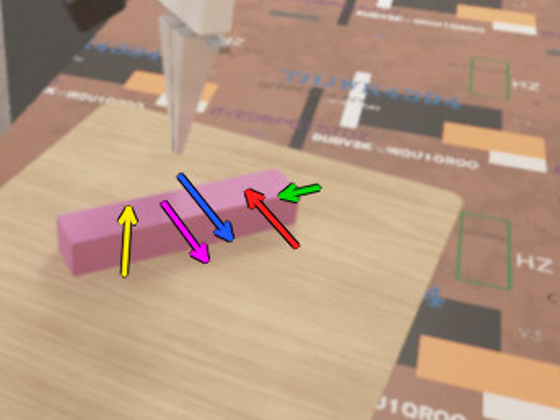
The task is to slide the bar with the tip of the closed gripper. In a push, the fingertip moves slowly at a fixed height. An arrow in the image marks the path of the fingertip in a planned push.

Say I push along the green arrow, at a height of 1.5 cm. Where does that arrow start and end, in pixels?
From (317, 187) to (282, 195)

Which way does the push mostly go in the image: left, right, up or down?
left

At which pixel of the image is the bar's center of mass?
(180, 219)

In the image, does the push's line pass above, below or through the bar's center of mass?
Through it

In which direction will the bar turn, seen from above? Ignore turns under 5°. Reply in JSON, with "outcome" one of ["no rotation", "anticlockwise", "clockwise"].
{"outcome": "no rotation"}
